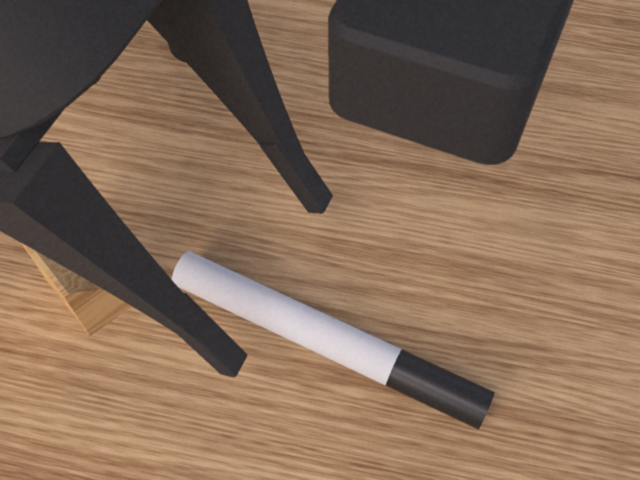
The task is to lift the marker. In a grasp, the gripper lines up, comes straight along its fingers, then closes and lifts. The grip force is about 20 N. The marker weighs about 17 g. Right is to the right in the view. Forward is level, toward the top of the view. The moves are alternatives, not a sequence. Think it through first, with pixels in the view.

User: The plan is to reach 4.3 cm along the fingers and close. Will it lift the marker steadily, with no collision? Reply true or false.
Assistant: Open fingertips: (296, 407) and (360, 276)
Their height above the table: 0.7 cm
Way in: clear.
The fingers overlap it by 1.2 cm from their tips.
Width at the pads: 1.5 cm
Once gripped, the pads press on it head-on.
Weight: about 17 g
Center of mass: (328, 336)
The pads can hold that.
Answer: true

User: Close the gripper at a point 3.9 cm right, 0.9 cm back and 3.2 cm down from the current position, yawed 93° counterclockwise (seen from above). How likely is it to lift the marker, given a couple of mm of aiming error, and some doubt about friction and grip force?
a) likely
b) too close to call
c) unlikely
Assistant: Open fingertips: (304, 308) and (451, 363)
Their height above the table: 1.2 cm
Way in: a finger hits the marker at (295, 316).
Answer: c

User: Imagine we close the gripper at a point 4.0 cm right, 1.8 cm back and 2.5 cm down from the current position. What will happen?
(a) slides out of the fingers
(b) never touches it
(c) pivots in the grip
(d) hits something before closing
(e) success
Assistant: Open fingertips: (349, 421) and (411, 282)
Their height above the table: 1.9 cm
Way in: clear.
Between the pads: nothing. They close 0.2 cm short of it.
Answer: b
